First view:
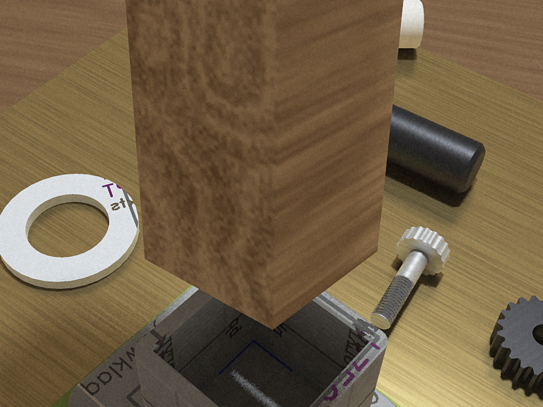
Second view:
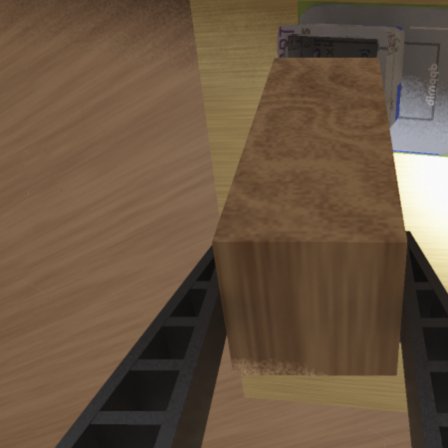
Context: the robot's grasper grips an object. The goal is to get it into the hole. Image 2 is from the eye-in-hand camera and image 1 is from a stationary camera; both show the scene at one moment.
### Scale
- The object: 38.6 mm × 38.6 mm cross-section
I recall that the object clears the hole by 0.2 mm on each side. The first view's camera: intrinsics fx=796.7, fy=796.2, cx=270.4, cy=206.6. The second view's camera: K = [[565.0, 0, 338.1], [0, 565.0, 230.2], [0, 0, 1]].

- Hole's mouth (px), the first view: (262, 344)
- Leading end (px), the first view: (262, 255)
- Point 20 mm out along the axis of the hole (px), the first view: (264, 299)
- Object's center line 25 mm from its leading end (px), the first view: (263, 160)
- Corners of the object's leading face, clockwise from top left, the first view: (144, 259), (254, 197), (377, 251), (272, 329)
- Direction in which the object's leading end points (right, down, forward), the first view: [-0.02, 0.86, 0.51]
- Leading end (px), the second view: (327, 107)
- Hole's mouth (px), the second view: (330, 85)
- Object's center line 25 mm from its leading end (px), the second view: (325, 134)
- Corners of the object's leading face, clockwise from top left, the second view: (274, 57), (378, 57), (375, 152), (280, 152)
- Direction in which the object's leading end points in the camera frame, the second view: [0.01, -0.56, 0.83]
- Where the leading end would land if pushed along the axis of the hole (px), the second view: (342, 98)
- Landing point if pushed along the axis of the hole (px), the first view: (259, 318)
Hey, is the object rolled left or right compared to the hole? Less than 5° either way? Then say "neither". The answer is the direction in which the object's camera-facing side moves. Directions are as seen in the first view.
neither
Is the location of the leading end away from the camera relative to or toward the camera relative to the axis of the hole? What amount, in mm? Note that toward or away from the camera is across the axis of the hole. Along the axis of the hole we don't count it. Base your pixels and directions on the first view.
8 mm away
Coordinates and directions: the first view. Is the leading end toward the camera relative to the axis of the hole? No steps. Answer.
No
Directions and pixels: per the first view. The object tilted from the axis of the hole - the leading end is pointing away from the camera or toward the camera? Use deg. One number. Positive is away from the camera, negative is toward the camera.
-18.3
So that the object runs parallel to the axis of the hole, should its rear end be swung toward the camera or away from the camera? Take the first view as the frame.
Toward
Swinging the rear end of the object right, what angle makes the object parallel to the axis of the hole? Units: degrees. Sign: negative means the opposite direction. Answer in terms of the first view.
1.2
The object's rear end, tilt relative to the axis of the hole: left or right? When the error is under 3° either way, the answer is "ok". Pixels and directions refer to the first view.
ok
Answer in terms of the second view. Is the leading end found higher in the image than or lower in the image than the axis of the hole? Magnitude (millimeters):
6 mm lower
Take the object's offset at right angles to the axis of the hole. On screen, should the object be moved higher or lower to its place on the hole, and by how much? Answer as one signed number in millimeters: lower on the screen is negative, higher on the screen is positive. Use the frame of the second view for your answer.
+6 mm
